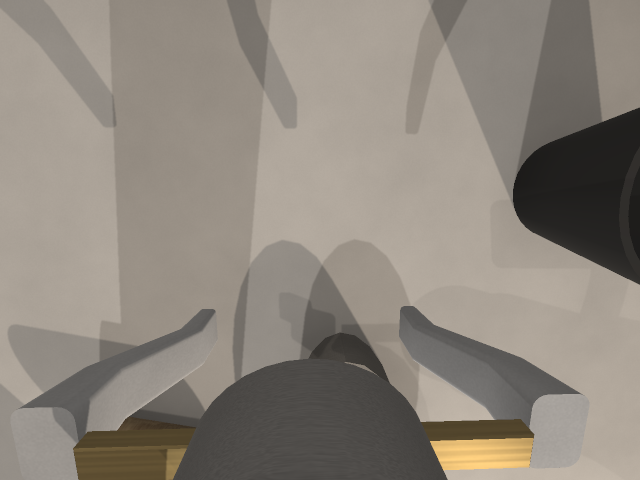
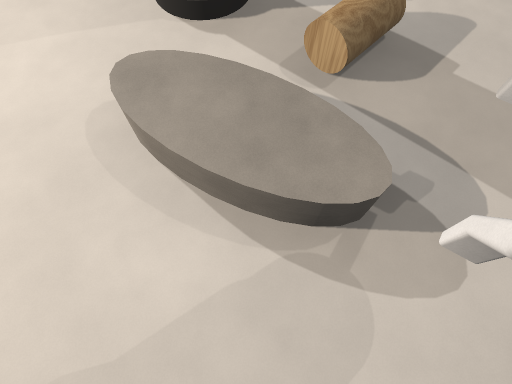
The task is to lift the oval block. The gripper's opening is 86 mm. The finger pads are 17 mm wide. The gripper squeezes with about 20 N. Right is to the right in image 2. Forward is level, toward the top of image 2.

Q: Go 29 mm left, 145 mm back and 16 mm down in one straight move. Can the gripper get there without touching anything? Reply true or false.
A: false
